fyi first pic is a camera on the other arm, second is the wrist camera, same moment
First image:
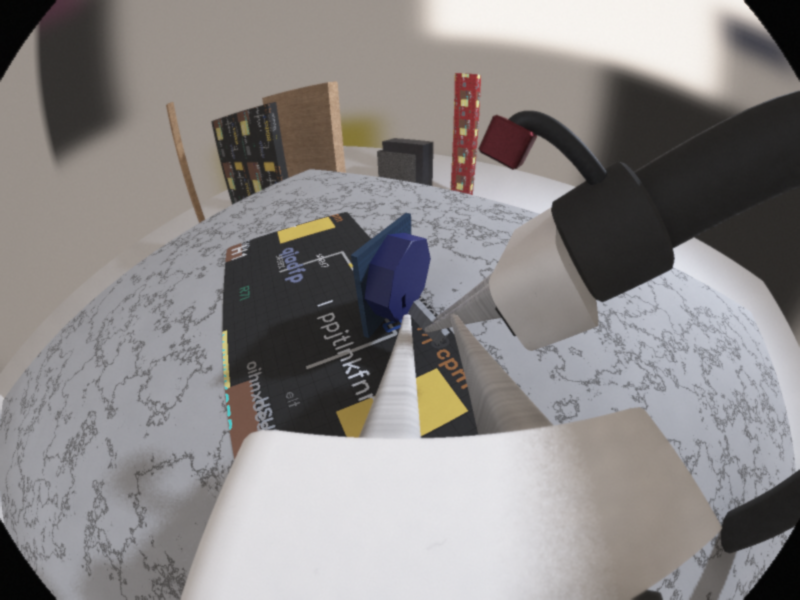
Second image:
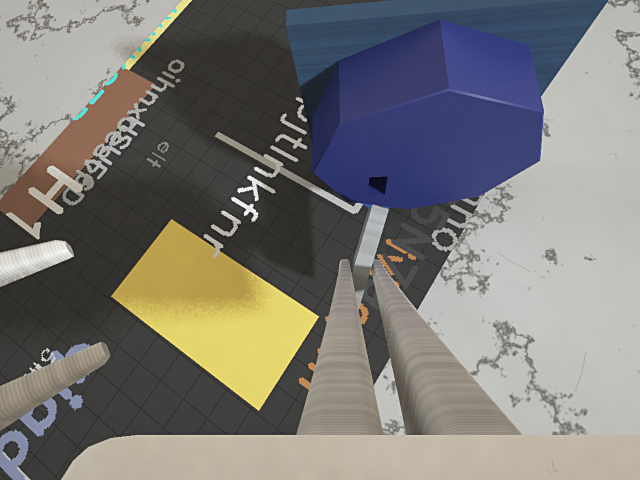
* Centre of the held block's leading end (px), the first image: (412, 305)
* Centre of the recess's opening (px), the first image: (403, 302)
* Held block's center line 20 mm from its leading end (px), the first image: (426, 320)
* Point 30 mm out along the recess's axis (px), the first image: (431, 312)
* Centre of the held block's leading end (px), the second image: (378, 207)
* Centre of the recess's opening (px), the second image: (377, 186)
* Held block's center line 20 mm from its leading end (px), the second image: (365, 252)
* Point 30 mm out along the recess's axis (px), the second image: (380, 252)
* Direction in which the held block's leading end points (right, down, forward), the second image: [0.28, -0.96, -0.04]
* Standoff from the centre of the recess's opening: 10 mm
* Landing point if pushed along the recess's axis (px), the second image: (377, 186)
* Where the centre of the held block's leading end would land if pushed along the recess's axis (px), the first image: (403, 302)

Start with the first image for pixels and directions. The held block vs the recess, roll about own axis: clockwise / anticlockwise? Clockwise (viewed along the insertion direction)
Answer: Clockwise

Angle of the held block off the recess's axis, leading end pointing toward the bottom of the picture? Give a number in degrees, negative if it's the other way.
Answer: -25.8

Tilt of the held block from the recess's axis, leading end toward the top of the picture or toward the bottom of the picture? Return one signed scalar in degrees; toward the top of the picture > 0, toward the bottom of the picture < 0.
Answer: 25.8
